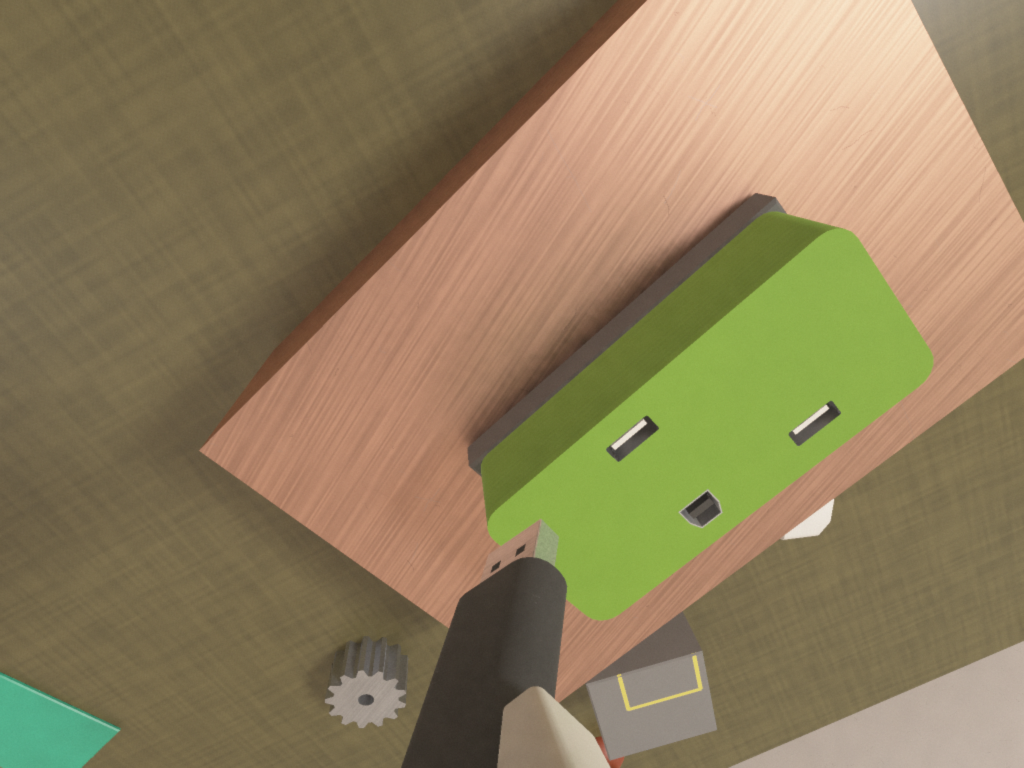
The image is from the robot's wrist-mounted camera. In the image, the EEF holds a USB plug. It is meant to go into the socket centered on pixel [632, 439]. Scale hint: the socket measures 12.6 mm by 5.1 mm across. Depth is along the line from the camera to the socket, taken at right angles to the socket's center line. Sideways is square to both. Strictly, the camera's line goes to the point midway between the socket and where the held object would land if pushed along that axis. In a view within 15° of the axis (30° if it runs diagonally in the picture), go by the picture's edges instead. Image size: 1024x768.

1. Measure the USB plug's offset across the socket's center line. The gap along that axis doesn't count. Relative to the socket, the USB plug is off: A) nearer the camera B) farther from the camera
A

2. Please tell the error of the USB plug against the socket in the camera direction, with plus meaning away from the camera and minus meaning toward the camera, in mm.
-15 mm

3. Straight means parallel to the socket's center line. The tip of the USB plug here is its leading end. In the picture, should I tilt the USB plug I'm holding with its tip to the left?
Yes

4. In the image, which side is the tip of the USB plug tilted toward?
Right

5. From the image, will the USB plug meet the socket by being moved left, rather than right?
No

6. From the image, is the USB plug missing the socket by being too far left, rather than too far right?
Yes

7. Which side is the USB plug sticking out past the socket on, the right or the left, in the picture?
left

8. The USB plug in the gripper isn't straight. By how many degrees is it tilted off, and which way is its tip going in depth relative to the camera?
7°, tip away from the camera
